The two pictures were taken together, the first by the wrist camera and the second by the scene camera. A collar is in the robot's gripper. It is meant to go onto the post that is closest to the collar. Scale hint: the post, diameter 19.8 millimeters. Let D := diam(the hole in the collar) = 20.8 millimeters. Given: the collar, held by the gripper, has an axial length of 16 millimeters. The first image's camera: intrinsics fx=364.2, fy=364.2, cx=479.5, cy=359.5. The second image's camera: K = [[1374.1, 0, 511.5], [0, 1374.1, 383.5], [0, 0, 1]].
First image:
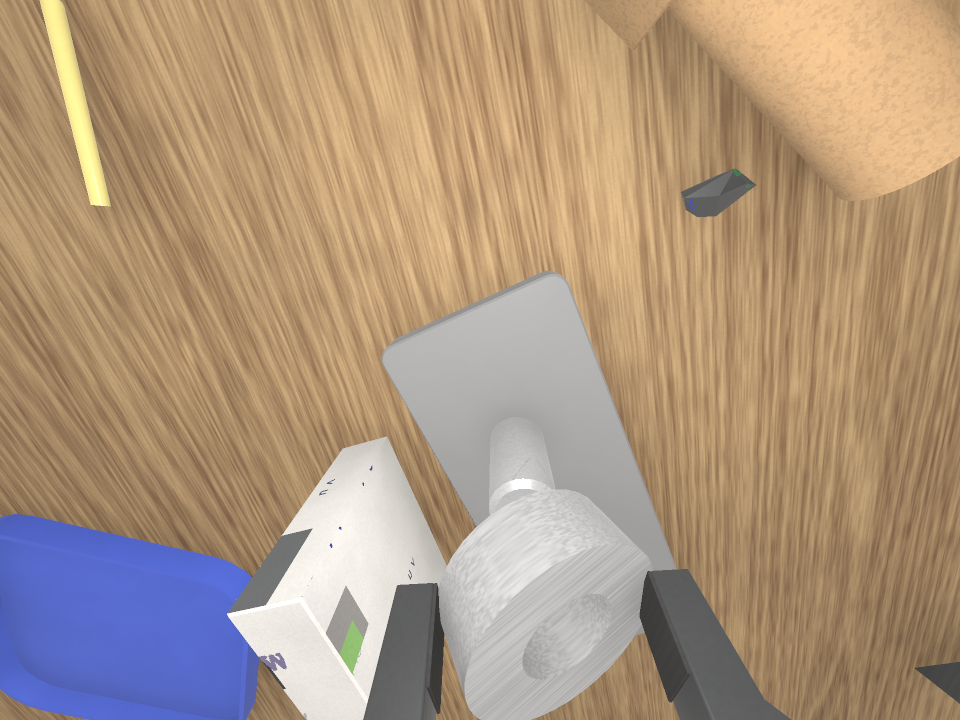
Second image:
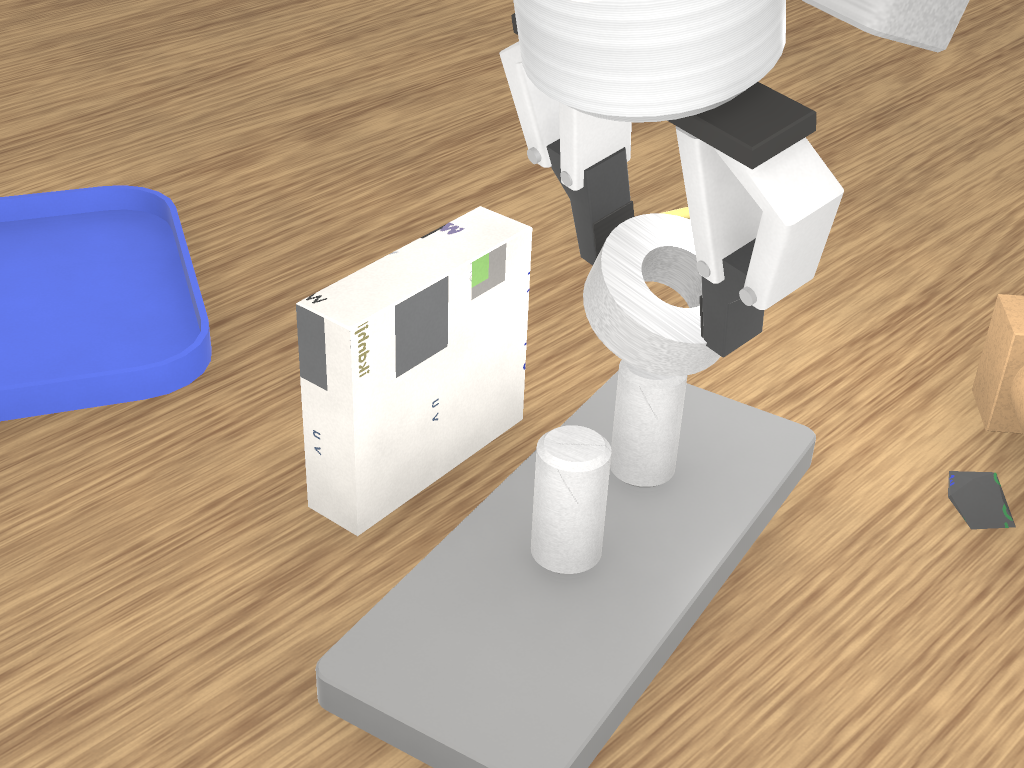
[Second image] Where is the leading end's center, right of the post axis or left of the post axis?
left
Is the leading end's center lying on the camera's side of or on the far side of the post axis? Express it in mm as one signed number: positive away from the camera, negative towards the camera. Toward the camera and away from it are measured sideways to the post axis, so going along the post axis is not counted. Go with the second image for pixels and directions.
0.3
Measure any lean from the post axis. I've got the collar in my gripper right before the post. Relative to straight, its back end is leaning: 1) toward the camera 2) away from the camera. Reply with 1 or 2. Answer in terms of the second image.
1
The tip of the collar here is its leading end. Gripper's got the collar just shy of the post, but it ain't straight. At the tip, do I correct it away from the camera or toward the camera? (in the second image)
Toward
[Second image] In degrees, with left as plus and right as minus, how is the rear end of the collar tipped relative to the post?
-16°
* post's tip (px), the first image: (524, 512)
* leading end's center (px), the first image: (526, 568)
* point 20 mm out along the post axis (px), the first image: (531, 577)
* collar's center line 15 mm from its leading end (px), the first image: (565, 630)
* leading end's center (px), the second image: (657, 311)
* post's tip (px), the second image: (653, 364)
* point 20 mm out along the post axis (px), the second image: (660, 304)
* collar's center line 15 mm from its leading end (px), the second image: (676, 279)
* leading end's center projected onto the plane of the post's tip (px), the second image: (651, 363)
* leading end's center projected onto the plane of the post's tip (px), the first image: (521, 513)
